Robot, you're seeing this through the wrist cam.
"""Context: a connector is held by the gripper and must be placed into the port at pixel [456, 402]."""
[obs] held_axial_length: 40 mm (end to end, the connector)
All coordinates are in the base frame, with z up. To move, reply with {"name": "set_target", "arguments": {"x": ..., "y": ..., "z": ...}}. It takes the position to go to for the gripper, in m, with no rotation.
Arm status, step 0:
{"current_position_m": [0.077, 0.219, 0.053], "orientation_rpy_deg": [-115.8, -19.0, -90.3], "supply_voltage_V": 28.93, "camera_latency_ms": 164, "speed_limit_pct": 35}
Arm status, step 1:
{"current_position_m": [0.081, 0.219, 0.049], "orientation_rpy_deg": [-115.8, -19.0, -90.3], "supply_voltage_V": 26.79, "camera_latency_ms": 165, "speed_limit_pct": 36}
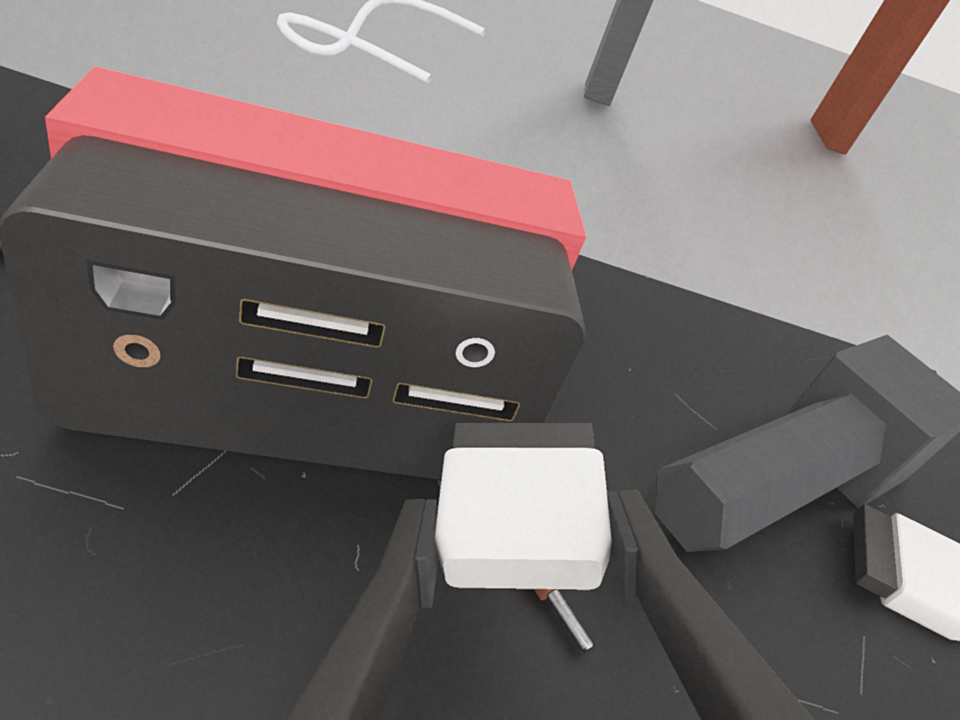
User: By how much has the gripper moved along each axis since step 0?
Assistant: [0.004, 0.000, -0.004]
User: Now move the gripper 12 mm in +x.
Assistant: {"name": "set_target", "arguments": {"x": 0.093, "y": 0.219, "z": 0.049}}
